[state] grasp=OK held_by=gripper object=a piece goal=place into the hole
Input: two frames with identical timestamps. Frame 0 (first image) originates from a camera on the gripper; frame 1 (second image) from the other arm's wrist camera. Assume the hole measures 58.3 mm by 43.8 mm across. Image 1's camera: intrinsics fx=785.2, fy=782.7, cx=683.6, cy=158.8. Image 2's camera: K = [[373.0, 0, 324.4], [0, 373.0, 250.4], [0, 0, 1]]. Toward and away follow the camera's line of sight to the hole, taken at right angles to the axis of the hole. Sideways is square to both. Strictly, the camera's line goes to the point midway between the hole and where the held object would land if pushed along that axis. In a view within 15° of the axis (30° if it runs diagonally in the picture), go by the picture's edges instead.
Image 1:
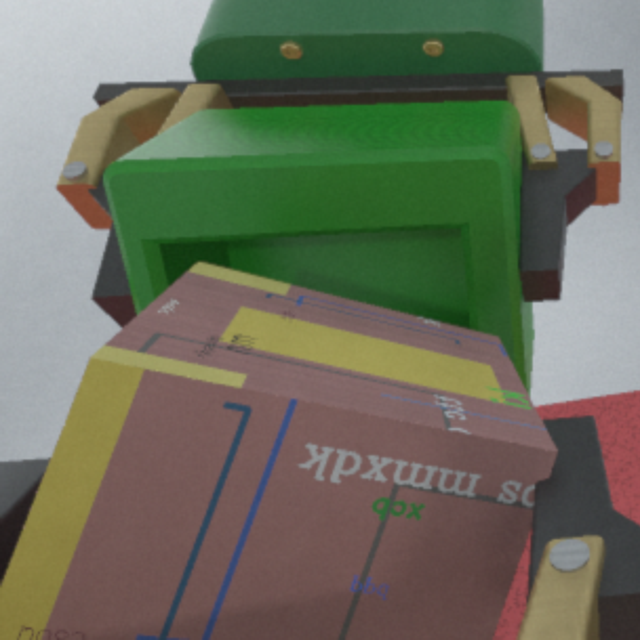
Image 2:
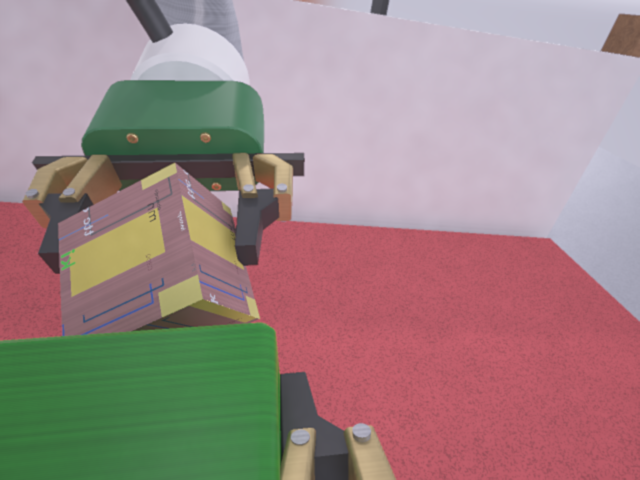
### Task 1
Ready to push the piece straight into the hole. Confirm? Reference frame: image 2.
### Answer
No. Tilt the piece's tail end 17° to the right and 10° away from the viewer, pivoting on its leading end. Turn it 24° anticlockwise, as seen from its tail end. Shift the piece 2.9 mm to the right and 4.3 mm toward the viewer. Then guide it straight in.
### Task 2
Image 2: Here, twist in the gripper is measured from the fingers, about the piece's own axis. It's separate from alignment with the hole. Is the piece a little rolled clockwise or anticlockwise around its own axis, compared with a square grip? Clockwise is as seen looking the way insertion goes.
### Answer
clockwise
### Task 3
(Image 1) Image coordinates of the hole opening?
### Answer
(326,334)
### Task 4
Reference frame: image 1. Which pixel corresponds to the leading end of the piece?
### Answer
(320,404)
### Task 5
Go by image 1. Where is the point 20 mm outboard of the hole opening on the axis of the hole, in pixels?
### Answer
(295,391)
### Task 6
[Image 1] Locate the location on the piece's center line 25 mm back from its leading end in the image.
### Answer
(310,460)
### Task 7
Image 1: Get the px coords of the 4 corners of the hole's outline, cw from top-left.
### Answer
(153,248), (459,232), (476,409), (197,433)
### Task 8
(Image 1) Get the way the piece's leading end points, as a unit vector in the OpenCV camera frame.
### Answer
[-0.36, -0.06, 0.93]
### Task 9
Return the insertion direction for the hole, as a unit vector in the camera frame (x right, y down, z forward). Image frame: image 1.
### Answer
[-0.14, -0.32, 0.94]
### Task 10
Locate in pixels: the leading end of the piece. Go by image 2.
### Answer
(171,338)
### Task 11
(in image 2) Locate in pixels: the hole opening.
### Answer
(172,386)
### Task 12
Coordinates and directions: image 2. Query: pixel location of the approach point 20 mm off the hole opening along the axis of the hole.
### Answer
(180,333)
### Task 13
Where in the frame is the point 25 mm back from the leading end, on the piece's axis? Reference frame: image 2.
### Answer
(162,279)
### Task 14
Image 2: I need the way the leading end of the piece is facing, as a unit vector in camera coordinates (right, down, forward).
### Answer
[0.32, 0.86, -0.41]
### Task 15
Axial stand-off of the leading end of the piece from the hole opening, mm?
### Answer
20.2 mm
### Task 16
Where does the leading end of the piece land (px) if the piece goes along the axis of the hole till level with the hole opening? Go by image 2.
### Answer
(162,391)
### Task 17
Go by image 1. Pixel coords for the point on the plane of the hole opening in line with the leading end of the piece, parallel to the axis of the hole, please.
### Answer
(348,346)
